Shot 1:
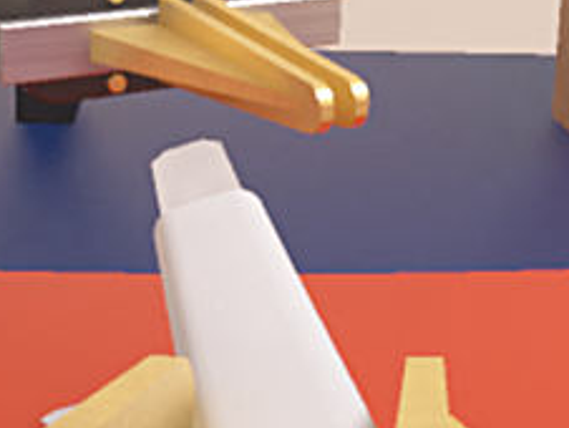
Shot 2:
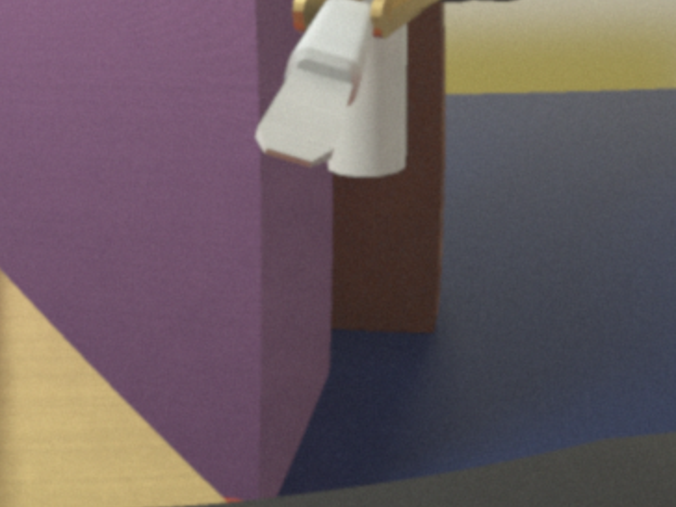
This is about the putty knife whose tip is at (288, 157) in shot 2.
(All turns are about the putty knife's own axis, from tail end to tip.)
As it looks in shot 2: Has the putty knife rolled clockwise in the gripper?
yes
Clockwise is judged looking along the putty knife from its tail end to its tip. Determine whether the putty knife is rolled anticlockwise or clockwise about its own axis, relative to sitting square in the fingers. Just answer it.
anticlockwise
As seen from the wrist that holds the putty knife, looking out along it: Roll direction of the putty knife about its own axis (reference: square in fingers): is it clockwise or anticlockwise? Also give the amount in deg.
anticlockwise, 14°
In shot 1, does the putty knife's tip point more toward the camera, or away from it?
away
